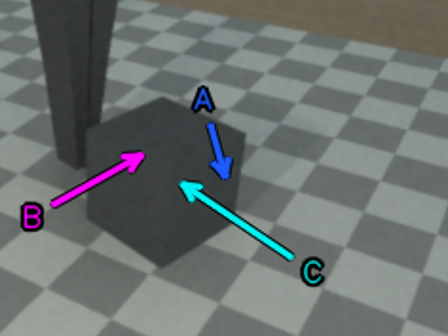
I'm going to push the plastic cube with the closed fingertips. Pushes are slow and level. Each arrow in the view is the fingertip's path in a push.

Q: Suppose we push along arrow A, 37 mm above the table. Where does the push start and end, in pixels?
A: From [210, 125] to [225, 176]

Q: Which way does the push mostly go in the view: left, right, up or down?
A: down

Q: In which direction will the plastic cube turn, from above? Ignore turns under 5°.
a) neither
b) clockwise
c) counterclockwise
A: b
